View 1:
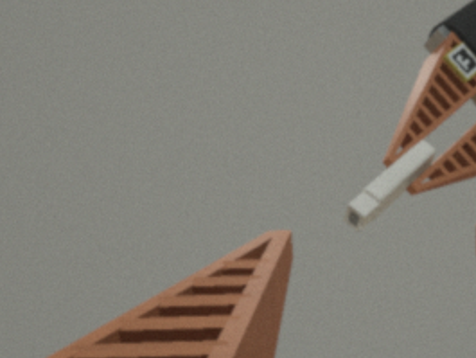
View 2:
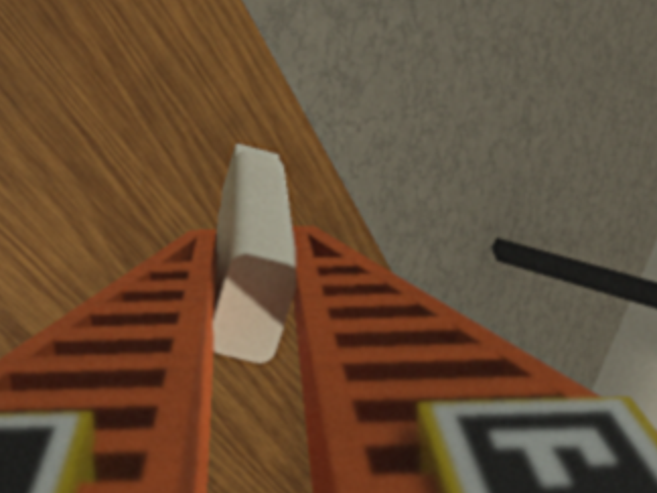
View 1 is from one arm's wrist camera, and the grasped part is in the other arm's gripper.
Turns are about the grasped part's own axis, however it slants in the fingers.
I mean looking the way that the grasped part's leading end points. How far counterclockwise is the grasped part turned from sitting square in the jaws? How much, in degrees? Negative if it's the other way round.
-18

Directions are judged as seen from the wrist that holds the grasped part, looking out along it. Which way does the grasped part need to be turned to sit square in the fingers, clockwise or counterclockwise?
Counterclockwise
